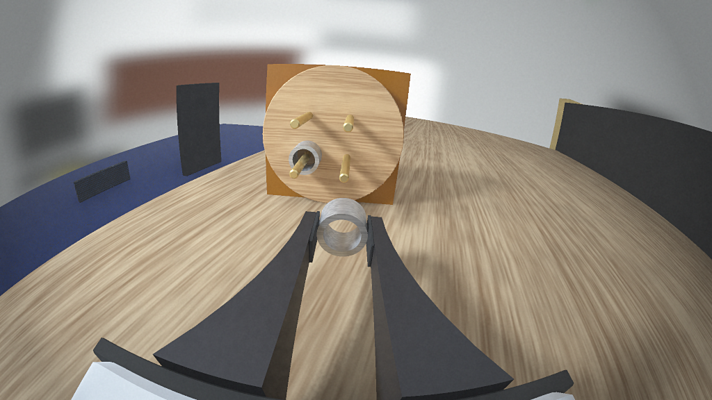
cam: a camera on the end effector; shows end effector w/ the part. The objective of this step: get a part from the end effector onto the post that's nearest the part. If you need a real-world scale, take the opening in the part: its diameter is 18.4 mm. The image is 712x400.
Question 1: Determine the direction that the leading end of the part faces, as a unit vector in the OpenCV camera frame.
[-0.01, -0.42, 0.91]
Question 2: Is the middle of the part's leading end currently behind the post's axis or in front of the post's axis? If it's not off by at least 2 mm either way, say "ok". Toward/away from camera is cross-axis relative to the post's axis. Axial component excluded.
behind
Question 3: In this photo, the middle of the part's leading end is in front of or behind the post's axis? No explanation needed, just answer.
behind
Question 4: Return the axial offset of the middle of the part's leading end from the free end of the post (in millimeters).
36.5
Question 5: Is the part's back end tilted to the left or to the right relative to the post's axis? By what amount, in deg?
1 deg right
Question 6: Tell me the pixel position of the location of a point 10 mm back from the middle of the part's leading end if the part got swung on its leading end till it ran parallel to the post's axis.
(342, 227)
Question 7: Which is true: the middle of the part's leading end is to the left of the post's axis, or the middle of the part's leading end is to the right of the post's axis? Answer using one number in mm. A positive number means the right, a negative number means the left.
+2.5
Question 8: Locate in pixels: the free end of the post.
(343, 178)
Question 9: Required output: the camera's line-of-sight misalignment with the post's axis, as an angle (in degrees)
20
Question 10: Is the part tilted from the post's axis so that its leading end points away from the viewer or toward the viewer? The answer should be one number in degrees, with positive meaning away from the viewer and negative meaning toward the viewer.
0
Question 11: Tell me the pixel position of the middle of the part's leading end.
(343, 218)
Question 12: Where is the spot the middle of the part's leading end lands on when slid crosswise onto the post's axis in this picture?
(340, 201)
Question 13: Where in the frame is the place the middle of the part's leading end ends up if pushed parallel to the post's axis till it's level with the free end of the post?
(346, 192)
